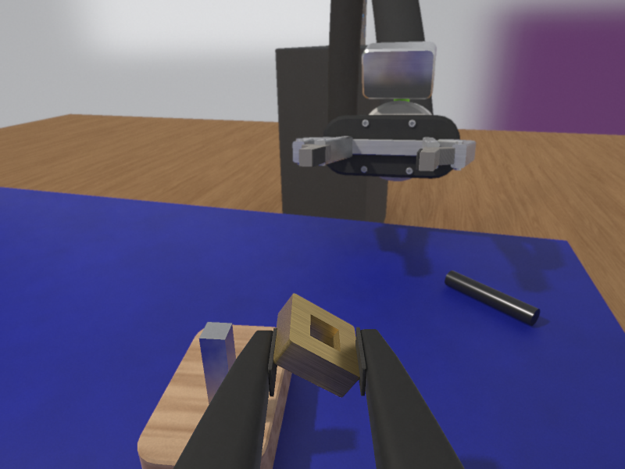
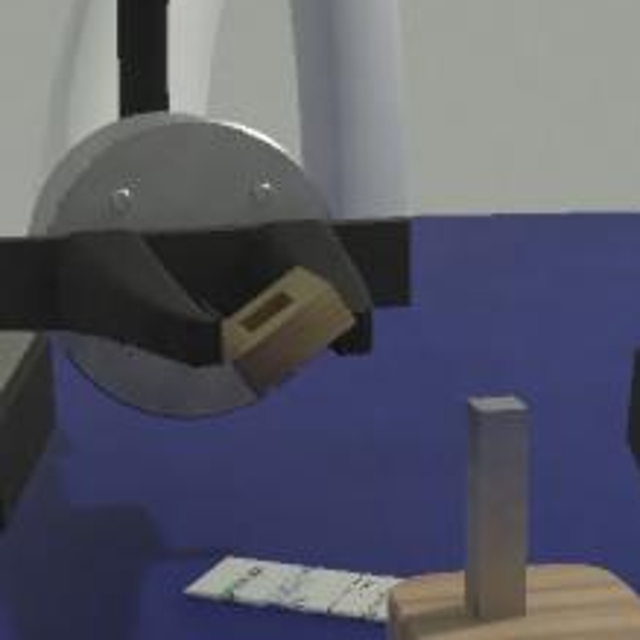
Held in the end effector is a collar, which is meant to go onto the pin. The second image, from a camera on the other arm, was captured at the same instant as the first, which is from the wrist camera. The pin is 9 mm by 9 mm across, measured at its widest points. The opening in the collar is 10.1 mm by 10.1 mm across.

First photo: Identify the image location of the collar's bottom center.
(308, 353)
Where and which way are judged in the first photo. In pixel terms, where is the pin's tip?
(215, 330)
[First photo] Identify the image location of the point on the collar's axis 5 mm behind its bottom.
(317, 341)
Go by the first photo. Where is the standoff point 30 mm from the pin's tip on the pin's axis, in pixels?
(206, 253)
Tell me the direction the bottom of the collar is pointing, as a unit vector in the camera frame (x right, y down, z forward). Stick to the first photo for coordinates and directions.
[-0.55, 0.77, 0.33]
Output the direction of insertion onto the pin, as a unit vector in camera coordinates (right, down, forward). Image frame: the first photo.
[0.01, 0.91, 0.41]
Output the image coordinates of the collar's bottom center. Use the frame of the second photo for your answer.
(292, 347)
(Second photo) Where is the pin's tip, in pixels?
(497, 403)
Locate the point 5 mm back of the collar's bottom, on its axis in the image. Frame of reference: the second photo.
(277, 327)
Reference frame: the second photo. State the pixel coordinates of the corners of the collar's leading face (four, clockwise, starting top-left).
(231, 371), (323, 300), (358, 322), (259, 399)
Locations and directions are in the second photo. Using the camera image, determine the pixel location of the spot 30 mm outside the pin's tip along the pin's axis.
(499, 238)
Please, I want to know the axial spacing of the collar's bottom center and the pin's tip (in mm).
8 mm
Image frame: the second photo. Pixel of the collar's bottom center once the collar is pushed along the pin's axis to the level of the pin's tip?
(293, 391)
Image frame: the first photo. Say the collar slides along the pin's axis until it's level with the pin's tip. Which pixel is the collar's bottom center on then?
(308, 375)
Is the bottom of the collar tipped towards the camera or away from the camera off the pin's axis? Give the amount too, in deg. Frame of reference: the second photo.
Away, 13 degrees
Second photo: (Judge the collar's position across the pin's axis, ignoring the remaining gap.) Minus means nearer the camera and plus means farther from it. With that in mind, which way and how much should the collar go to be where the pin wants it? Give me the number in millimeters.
-10 mm
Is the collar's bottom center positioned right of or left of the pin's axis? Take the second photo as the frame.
Left
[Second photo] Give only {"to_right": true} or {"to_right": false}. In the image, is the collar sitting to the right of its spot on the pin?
{"to_right": false}
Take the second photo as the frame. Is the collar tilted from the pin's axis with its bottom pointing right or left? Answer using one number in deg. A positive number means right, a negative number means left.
+32
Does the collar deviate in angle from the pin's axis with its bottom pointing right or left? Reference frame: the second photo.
Right
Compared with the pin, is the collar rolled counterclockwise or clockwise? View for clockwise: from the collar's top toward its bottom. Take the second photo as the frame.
Counterclockwise
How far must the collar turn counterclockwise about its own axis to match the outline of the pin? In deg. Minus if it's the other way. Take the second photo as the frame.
-6
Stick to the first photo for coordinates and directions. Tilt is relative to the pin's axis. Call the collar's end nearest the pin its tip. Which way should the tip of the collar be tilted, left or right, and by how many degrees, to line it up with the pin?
Right, 34 degrees
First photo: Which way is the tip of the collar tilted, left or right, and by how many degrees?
Left, 34 degrees
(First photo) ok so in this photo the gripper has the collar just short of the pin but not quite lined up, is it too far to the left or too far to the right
too far to the right
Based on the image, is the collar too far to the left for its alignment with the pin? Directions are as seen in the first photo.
No
